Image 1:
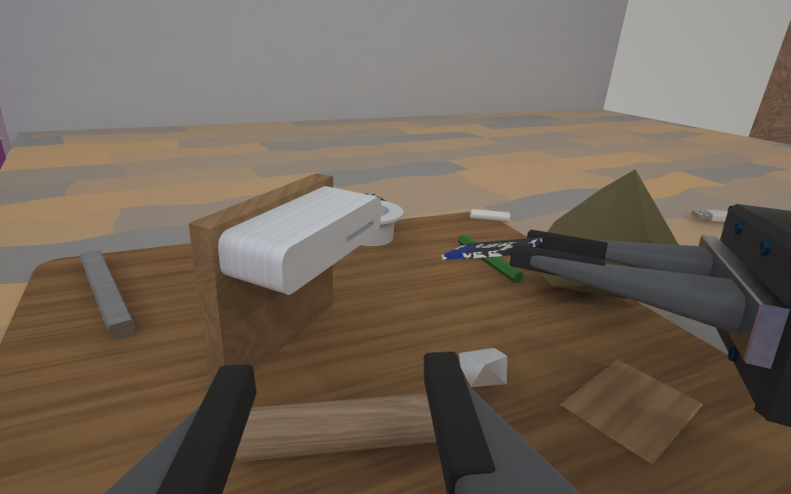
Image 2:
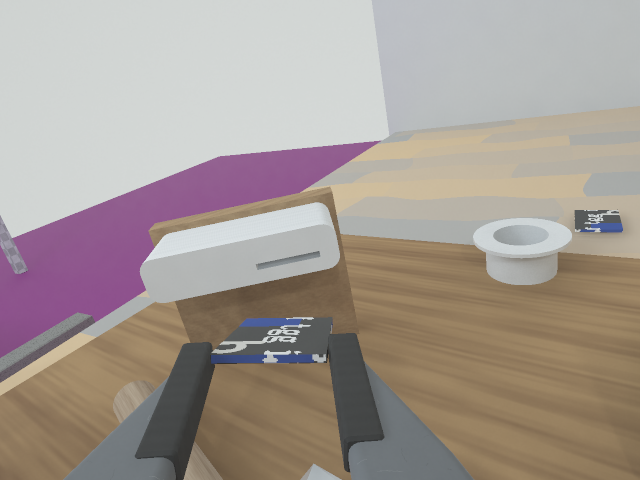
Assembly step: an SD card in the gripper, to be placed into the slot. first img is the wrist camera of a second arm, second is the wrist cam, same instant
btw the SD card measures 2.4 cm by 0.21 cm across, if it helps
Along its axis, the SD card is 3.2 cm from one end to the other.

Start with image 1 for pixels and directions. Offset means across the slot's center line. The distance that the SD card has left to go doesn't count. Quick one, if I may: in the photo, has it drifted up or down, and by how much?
Up, 0.9 mm

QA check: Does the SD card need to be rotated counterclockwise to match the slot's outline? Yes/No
Yes

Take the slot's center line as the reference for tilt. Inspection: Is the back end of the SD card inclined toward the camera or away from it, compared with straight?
The back end is inclined 12.7° toward the camera.

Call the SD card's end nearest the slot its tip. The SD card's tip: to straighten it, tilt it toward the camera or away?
Toward, by 12.7°.

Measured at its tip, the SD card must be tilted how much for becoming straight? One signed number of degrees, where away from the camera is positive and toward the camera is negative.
-12.7°

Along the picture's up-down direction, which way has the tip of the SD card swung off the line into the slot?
Downward
